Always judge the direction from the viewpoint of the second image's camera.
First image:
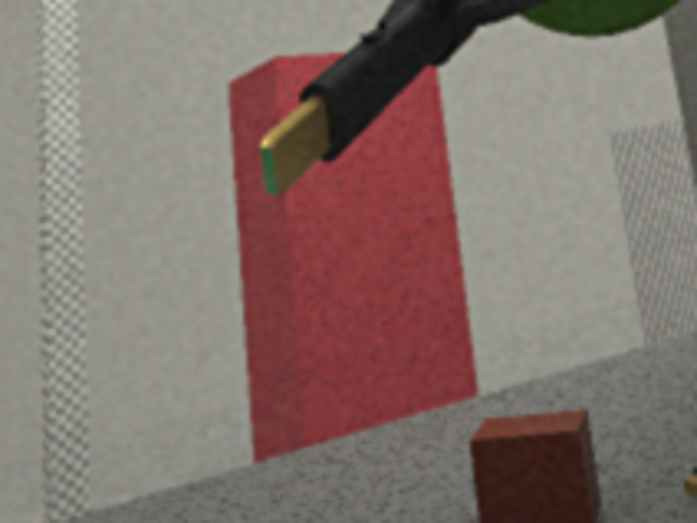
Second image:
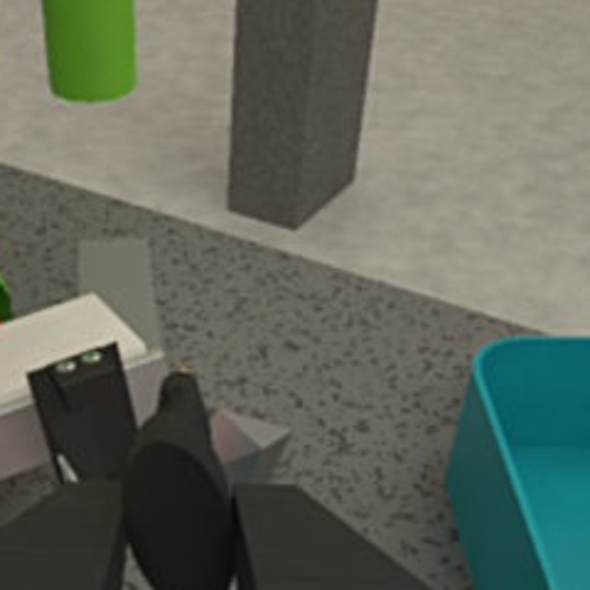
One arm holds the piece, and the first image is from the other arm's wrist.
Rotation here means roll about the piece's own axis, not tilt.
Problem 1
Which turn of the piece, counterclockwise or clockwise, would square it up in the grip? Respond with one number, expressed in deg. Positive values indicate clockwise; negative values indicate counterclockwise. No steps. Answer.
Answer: 17
